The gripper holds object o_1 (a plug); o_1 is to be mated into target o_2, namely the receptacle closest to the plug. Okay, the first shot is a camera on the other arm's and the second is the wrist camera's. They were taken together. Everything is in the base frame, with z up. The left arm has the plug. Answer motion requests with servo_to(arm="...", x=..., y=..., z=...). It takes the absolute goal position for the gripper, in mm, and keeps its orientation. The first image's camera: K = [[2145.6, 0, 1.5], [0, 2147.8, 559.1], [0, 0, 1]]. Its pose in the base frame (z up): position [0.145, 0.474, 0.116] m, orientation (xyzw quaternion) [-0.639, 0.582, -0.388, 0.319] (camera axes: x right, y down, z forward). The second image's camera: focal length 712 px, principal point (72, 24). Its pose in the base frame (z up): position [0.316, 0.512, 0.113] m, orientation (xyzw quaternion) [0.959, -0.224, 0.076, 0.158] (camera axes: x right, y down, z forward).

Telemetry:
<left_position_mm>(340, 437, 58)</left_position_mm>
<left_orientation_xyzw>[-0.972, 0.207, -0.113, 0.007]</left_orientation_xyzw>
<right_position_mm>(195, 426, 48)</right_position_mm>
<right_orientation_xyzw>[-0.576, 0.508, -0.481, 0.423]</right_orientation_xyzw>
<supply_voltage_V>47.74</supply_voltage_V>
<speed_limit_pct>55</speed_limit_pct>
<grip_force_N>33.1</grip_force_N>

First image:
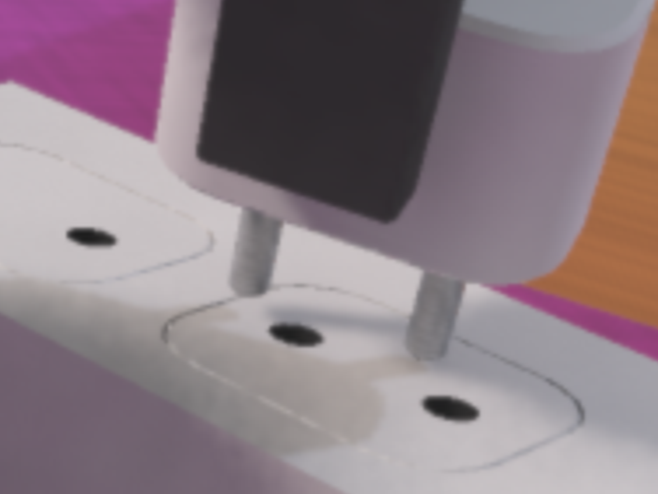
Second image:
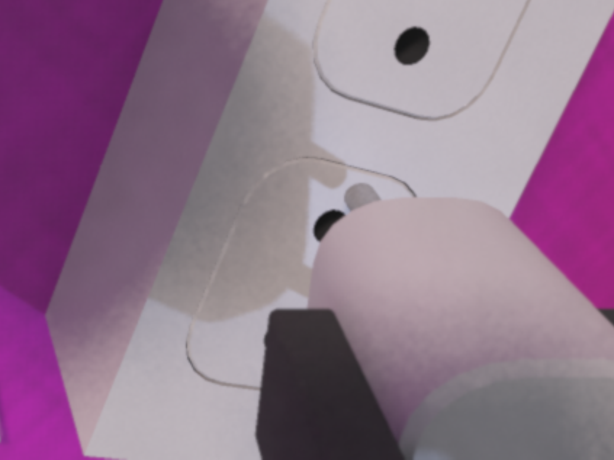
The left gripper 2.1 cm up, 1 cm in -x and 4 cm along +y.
servo_to(arm="left", x=330, y=477, z=79)
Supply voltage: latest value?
47.74 V
